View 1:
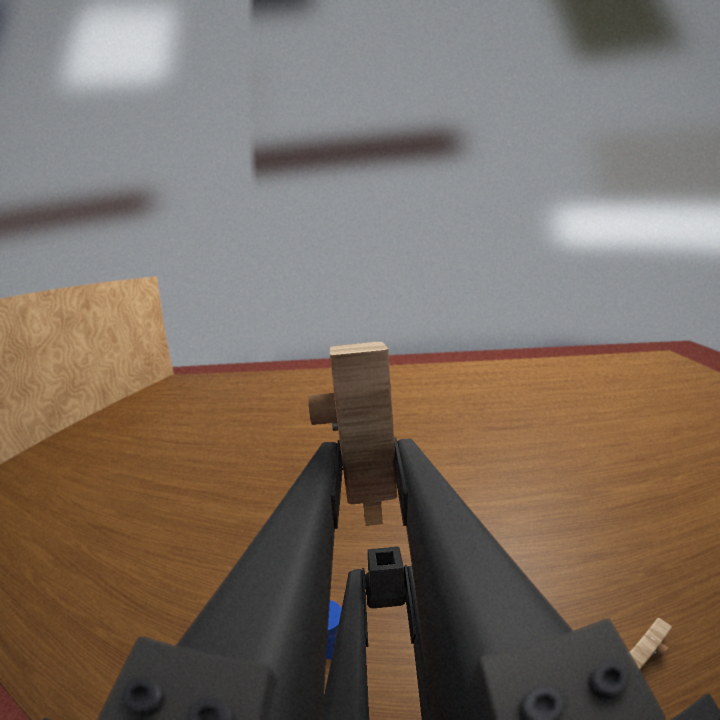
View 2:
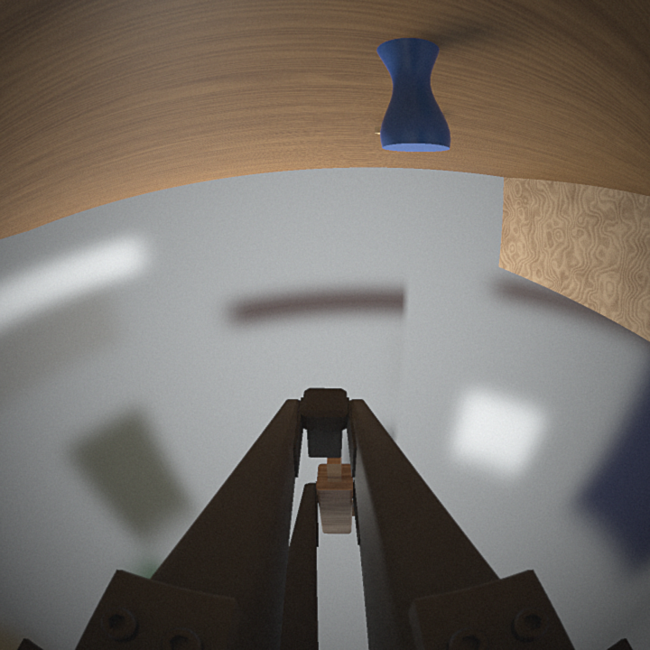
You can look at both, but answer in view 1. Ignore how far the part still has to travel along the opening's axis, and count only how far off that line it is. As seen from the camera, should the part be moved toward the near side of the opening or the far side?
near
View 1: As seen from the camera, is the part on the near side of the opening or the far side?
far
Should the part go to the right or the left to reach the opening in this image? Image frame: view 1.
The right
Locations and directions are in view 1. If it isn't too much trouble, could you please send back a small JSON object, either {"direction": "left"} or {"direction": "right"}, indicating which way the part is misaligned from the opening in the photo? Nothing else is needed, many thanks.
{"direction": "left"}
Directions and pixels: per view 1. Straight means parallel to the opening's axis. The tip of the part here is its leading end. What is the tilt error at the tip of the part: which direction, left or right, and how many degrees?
Right, 2.7°
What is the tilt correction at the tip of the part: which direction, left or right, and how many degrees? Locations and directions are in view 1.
Left, 2.7°
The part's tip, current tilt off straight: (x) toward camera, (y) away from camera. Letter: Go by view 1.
x
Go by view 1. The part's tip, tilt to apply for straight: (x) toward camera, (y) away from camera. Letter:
y
